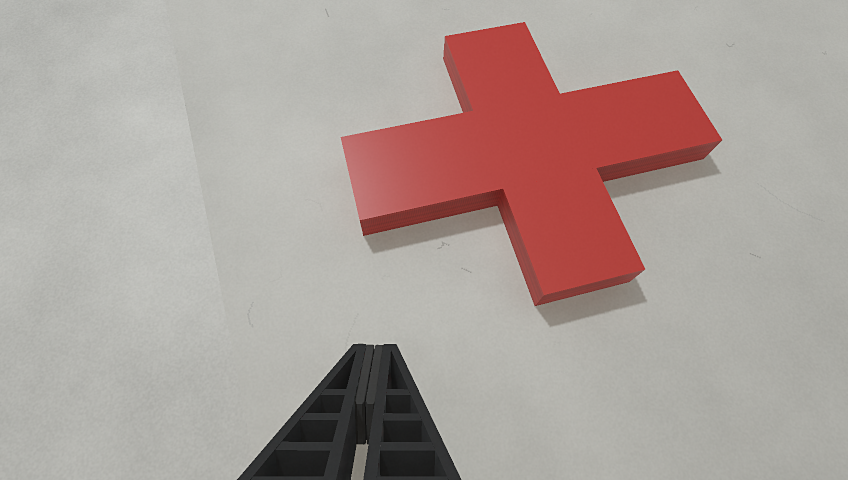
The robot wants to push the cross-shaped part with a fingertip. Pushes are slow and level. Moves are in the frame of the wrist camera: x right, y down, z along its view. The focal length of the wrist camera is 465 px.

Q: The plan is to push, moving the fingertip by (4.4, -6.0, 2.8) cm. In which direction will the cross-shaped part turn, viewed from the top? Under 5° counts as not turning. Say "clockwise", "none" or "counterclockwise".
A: none

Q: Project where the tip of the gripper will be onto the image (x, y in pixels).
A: (527, 145)

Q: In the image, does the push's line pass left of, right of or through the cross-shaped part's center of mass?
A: Through it
